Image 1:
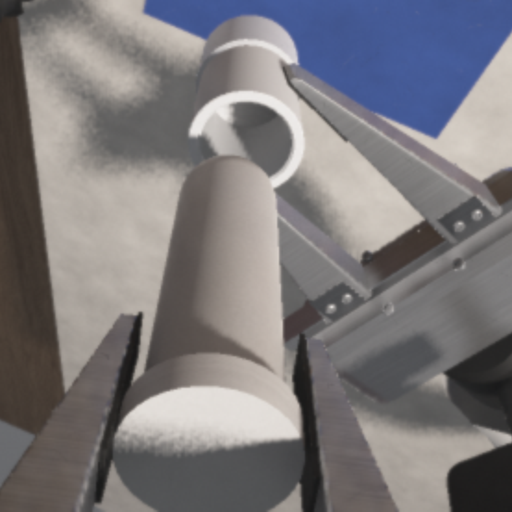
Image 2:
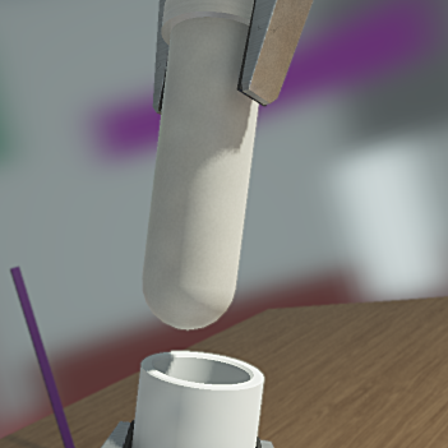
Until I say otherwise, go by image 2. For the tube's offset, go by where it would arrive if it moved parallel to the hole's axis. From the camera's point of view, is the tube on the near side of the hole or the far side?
The near side.
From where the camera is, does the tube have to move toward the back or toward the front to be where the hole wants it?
back
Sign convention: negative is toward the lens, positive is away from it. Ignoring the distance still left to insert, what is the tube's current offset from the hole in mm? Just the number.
-1
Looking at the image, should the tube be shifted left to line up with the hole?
No
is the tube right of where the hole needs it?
no
